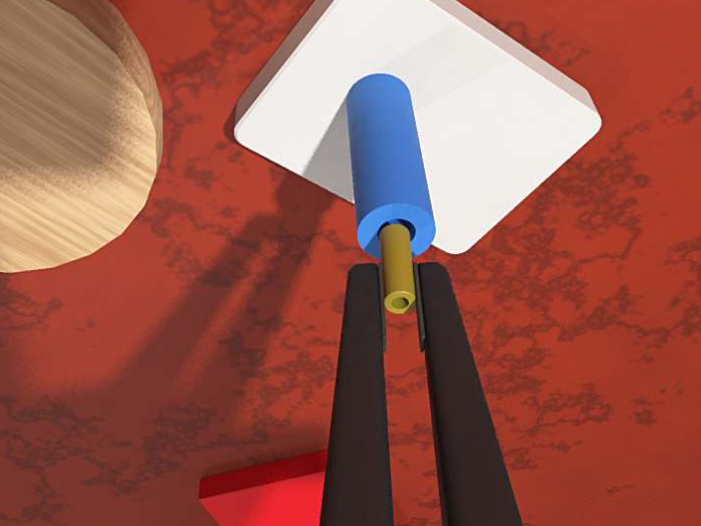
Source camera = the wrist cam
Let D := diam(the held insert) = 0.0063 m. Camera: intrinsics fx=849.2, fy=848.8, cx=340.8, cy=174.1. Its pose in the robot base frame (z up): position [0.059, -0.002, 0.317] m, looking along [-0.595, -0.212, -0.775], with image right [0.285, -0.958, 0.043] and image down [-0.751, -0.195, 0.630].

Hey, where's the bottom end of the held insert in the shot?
(394, 235)
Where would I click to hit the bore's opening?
(396, 233)
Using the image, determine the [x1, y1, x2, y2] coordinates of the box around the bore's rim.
[377, 218, 415, 247]
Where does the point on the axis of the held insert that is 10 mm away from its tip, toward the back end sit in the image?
(397, 269)
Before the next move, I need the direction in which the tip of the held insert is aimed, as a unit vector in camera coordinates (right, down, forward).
[-0.01, -0.63, 0.78]
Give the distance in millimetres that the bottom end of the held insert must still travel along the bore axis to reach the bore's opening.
1.5 mm
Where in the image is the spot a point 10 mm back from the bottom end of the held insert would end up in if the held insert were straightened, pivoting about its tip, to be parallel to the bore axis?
(399, 269)
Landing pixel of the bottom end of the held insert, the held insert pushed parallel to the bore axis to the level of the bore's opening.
(393, 230)
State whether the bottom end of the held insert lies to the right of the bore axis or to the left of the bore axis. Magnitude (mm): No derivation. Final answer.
0.5 mm left
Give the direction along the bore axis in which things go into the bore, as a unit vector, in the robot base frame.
[0.00, 0.00, -1.00]
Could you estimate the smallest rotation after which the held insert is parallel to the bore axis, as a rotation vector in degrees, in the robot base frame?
[2, 0, 0]
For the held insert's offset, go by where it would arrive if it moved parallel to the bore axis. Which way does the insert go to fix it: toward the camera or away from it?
Away from the camera, 0.9 mm.
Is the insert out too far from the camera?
No
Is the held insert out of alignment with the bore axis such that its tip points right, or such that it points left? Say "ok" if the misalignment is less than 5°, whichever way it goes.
ok
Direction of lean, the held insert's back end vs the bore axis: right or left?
left
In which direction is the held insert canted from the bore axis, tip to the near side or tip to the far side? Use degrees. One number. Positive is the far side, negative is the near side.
1
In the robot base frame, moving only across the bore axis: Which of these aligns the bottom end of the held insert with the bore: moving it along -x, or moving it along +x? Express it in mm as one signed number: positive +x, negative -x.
-0.6
